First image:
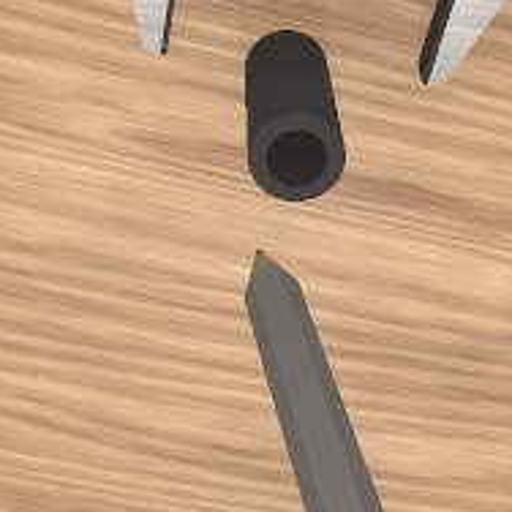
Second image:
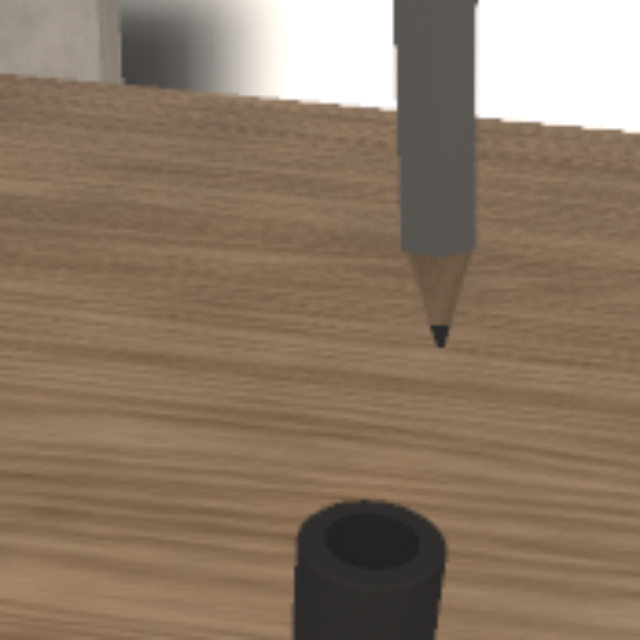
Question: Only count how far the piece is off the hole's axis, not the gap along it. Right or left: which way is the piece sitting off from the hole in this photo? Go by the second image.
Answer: right
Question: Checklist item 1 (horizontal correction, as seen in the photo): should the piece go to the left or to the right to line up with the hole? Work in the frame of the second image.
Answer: Left
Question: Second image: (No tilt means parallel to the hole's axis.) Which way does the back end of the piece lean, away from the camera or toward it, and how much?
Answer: Toward the camera, 2 degrees.
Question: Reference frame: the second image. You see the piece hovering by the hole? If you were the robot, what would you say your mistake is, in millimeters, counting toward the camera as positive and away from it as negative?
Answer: -9.2 mm
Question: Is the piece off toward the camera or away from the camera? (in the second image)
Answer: away from the camera
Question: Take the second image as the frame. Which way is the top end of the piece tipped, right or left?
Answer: It's tipped left.
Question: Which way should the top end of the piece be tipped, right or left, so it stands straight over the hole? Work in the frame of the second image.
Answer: It should be tipped right.
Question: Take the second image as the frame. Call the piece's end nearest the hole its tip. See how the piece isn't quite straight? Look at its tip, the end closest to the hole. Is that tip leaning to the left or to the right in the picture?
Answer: Right
